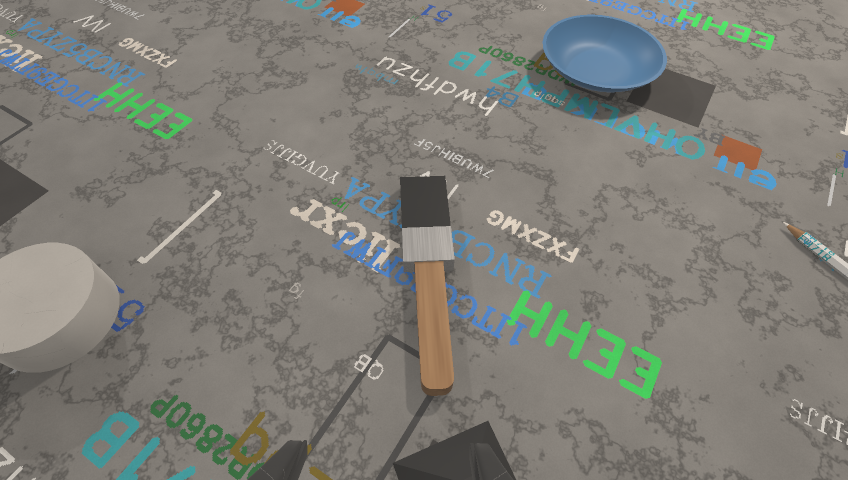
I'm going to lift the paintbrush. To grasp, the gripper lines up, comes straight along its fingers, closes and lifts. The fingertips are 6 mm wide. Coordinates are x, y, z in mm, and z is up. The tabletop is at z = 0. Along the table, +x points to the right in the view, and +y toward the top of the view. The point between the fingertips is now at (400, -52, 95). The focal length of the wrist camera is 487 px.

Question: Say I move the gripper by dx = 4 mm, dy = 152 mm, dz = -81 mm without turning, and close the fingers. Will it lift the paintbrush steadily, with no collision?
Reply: No.

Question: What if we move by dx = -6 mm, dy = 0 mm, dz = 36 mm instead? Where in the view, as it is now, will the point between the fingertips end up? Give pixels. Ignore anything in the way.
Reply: (359, 421)

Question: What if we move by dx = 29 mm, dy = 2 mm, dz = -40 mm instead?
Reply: (463, 464)

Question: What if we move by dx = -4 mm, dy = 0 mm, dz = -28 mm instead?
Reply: (382, 463)
